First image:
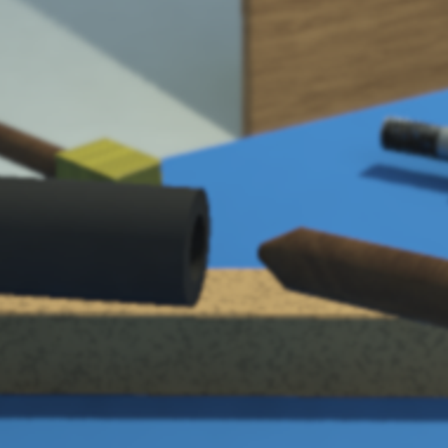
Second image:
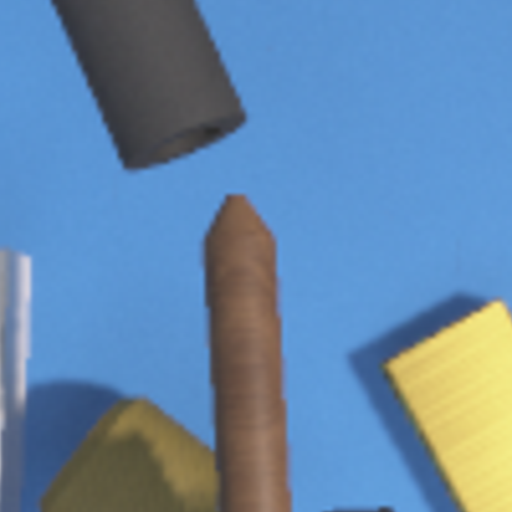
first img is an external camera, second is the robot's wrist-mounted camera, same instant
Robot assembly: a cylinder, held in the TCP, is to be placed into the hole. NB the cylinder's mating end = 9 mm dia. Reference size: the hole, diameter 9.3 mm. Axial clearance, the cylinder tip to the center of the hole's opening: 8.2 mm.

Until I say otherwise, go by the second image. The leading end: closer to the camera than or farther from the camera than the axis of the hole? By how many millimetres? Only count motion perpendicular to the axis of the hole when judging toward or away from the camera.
Farther, 1 mm

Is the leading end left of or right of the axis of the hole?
Right

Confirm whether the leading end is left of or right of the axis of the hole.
Right

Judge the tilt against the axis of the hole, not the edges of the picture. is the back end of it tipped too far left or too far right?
left

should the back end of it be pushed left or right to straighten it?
right

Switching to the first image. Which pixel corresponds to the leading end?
(261, 251)

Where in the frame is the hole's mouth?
(197, 247)

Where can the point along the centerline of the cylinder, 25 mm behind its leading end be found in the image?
(425, 288)

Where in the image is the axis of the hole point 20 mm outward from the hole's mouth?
(342, 257)

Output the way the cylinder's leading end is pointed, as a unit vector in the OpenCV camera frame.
[-0.91, -0.16, 0.37]

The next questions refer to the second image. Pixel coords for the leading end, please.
(235, 195)

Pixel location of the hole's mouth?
(185, 143)

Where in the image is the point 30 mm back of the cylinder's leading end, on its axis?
(251, 437)

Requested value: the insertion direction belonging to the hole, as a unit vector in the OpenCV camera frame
[-0.38, -0.92, -0.10]

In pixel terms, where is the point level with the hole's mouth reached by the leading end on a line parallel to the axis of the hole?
(209, 136)

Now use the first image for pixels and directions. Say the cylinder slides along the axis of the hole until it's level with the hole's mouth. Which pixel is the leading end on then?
(202, 247)

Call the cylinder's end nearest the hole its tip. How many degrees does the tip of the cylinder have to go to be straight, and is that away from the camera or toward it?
17°, toward the camera

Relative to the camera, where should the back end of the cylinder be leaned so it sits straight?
Away from the camera
